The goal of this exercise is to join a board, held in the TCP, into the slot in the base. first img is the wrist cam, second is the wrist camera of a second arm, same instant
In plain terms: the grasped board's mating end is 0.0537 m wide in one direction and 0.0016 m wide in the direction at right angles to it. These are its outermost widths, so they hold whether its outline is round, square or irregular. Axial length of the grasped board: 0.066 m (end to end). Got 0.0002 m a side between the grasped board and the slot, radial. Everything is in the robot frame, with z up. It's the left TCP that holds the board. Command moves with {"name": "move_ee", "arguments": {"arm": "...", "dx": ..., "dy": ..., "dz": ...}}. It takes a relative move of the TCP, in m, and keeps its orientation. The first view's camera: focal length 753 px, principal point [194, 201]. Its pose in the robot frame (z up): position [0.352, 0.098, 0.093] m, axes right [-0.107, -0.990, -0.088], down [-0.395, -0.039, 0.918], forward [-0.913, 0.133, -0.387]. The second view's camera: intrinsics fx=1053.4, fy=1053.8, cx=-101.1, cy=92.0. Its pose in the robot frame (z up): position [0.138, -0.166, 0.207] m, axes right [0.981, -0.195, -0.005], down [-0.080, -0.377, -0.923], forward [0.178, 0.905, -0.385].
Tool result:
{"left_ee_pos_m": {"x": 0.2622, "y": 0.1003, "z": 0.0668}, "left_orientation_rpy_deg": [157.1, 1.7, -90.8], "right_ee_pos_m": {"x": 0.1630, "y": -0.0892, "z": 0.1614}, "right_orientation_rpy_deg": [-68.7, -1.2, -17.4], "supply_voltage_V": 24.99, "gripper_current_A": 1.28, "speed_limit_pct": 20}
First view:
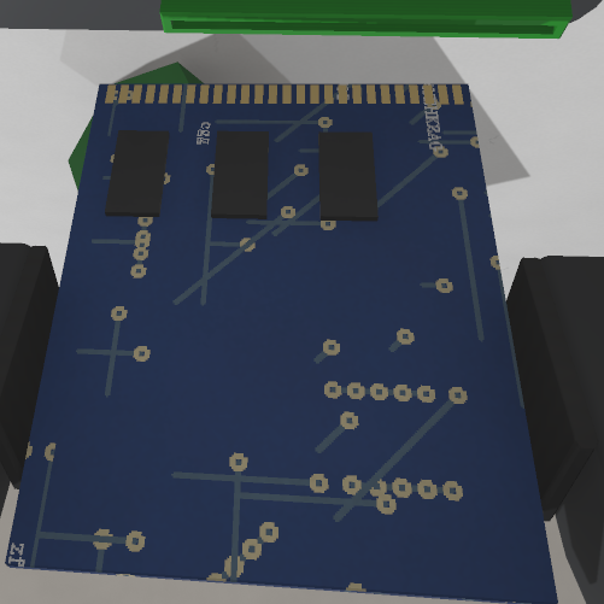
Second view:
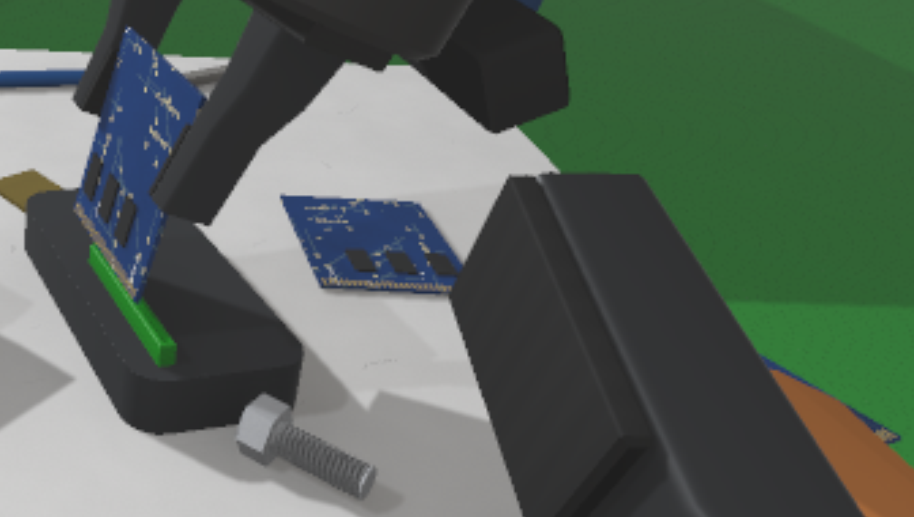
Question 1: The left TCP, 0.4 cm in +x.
{"name": "move_ee", "arguments": {"arm": "left", "dx": 0.0040, "dy": 0.0000, "dz": 0.0000}}
